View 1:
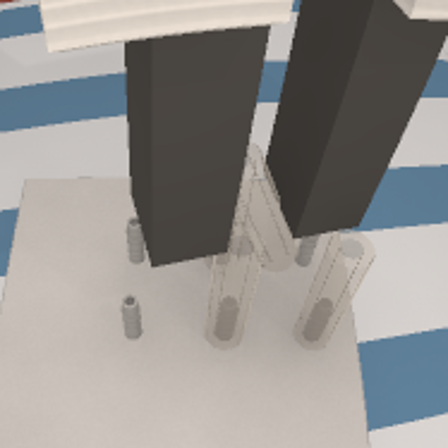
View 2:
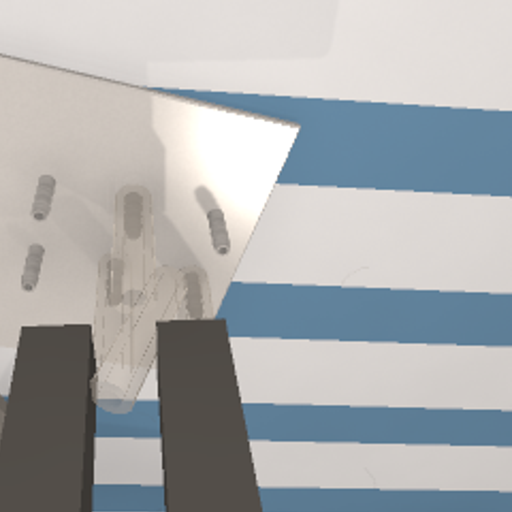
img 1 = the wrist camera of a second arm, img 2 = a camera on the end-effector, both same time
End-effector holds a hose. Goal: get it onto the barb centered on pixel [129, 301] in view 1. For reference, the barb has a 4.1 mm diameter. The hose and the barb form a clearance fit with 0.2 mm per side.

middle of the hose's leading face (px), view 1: [277, 254]
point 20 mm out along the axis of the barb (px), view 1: [124, 245]
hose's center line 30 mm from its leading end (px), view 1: [243, 175]
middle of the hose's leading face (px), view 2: [169, 280]
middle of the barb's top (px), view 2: [28, 287]
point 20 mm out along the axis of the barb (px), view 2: [13, 352]
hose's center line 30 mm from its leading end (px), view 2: [119, 379]
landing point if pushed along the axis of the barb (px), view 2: [169, 275]
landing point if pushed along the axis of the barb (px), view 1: [276, 259]
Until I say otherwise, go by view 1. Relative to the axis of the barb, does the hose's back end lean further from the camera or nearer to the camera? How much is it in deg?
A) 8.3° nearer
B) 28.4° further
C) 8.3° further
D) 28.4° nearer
A
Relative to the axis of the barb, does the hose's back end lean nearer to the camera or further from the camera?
nearer
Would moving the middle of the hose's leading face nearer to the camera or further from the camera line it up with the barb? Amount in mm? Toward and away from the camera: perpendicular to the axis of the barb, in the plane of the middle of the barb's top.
nearer, 14.5 mm
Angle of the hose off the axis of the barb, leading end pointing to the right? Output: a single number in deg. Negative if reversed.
+20.0
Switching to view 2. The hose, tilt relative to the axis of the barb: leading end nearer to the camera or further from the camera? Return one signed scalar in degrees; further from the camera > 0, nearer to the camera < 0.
-2.9
